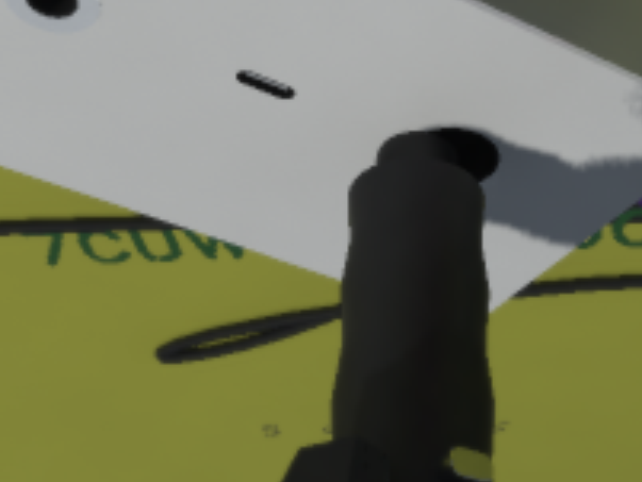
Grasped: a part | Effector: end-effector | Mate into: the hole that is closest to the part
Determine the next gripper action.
Shift the part 5 mm right and 1 mm farther from the camera. Then push it straight in.
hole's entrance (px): (450, 159)
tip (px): (417, 155)
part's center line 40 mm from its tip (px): (412, 432)
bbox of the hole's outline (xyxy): [404, 129, 497, 186]
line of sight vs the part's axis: 53°
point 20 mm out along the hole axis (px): (452, 280)
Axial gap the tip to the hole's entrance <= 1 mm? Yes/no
yes
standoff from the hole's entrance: 0 mm
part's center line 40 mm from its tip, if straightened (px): (412, 432)
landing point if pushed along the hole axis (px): (417, 155)
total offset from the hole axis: 5 mm
